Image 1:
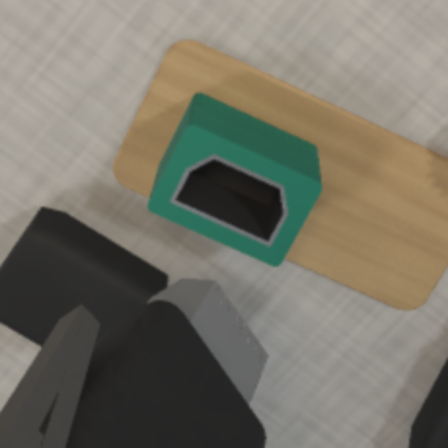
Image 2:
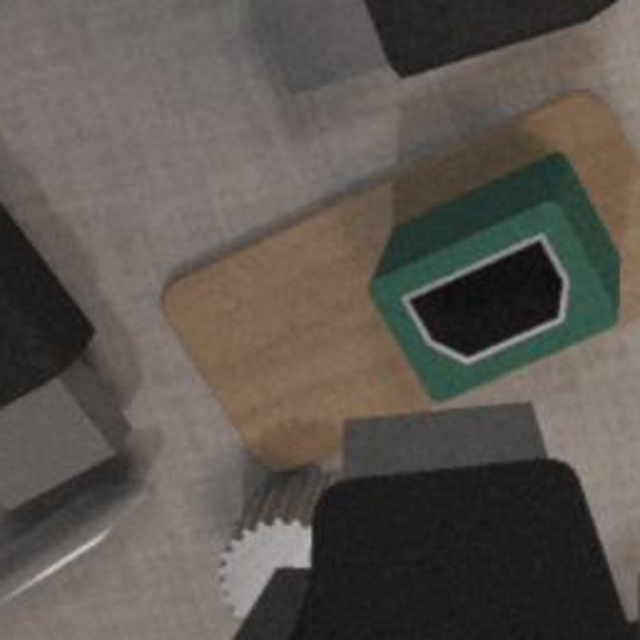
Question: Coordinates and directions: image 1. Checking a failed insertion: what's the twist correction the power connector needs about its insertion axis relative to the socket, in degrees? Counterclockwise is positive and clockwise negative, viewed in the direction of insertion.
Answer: 27°

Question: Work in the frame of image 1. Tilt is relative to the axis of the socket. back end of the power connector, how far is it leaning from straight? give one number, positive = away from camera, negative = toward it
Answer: -5°

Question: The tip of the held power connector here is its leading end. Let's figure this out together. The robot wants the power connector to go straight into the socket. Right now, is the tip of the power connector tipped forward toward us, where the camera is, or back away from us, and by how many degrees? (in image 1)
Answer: Back away from us, 5 degrees.

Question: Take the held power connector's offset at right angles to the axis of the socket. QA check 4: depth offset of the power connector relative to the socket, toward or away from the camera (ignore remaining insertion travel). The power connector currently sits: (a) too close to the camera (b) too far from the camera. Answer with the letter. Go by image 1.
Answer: b

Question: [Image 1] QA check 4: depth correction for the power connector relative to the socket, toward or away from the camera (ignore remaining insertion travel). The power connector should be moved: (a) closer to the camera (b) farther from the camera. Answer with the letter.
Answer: a

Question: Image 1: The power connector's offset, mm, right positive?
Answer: -1 mm

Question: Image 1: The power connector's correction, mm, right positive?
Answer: 1 mm

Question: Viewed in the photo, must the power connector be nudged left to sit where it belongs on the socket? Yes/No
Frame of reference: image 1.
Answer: No

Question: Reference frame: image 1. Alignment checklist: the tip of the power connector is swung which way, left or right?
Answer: right

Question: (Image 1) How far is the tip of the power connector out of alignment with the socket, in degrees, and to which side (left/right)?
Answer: 13 degrees, right
